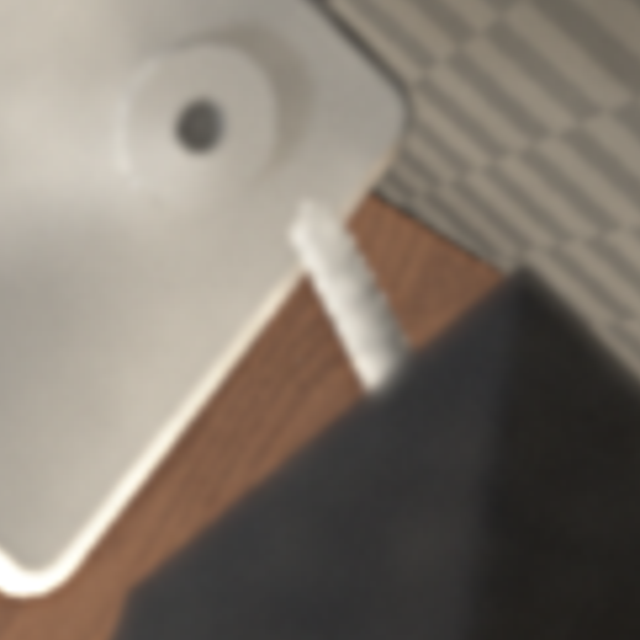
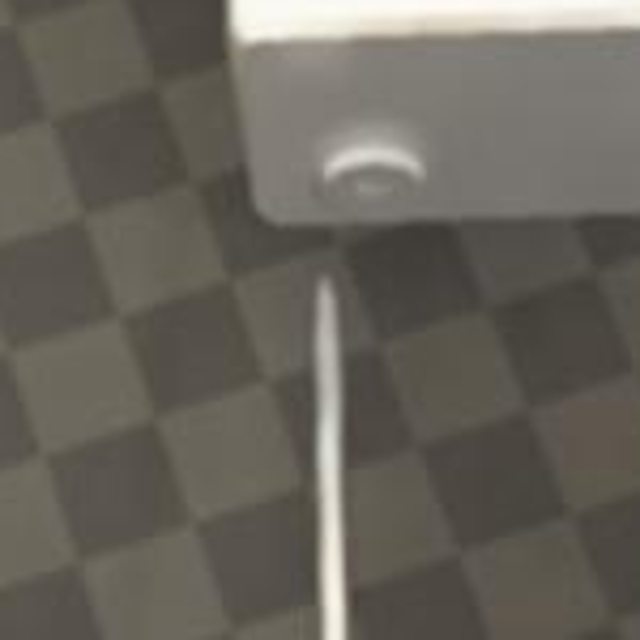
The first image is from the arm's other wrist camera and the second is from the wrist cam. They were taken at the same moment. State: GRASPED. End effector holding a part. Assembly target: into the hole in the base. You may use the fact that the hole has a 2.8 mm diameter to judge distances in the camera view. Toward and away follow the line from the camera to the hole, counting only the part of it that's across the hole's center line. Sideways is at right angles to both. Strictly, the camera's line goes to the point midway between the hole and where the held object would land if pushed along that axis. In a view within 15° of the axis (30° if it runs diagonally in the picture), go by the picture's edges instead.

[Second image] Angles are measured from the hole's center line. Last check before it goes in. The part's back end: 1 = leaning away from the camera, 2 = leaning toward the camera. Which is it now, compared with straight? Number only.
2

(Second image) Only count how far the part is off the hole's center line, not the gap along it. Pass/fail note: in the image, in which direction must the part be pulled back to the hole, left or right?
Right
